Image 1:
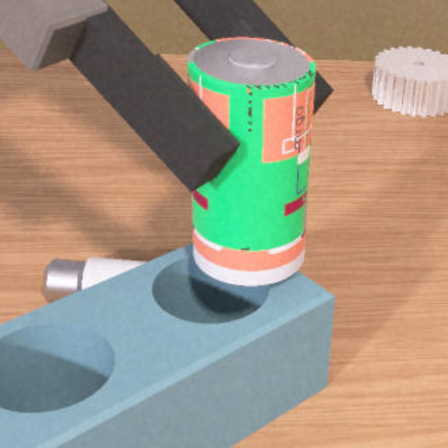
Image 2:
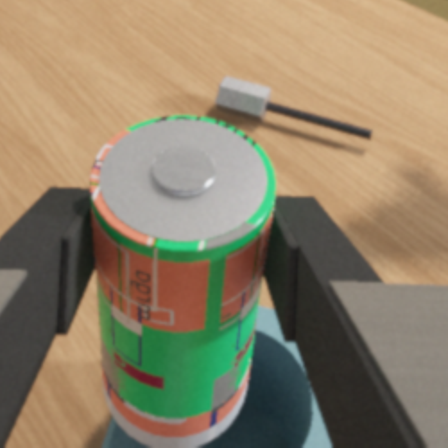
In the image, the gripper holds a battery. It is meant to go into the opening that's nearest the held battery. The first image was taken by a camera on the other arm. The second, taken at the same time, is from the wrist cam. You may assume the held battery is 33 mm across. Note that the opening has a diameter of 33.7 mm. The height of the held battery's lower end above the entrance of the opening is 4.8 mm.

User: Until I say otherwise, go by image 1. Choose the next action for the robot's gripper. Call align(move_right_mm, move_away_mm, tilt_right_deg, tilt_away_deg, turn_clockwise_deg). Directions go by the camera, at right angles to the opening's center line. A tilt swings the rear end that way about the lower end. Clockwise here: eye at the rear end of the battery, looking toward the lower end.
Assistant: align(-11.1, -10.4, 0, 0, 0)
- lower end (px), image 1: (249, 253)
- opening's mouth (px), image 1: (211, 287)
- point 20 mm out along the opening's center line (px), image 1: (210, 230)
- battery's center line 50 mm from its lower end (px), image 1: (251, 100)
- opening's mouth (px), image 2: (239, 395)
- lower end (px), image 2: (175, 370)
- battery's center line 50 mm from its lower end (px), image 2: (181, 216)
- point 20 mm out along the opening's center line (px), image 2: (247, 342)
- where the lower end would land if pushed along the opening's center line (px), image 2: (174, 382)
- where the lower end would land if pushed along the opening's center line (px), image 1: (249, 266)
